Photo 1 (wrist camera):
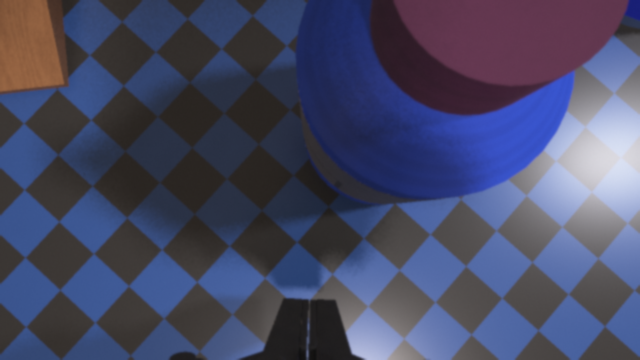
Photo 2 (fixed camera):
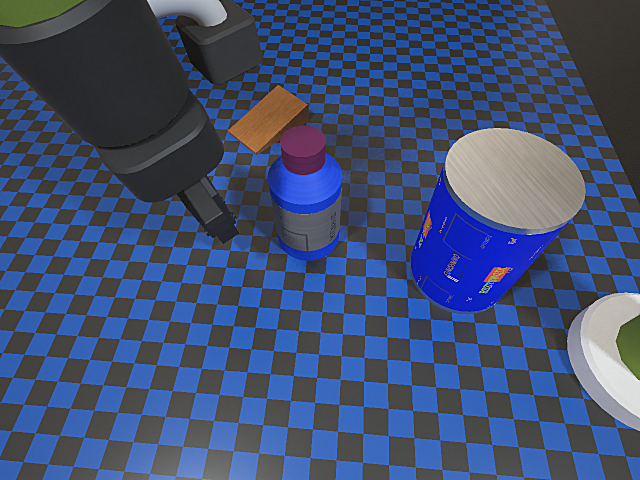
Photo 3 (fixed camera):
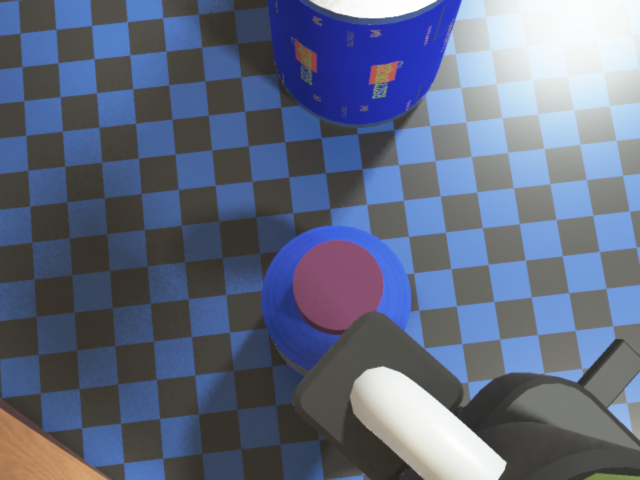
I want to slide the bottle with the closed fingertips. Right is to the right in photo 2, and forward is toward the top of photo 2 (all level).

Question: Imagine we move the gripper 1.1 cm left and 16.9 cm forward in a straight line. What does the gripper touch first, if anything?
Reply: Nothing
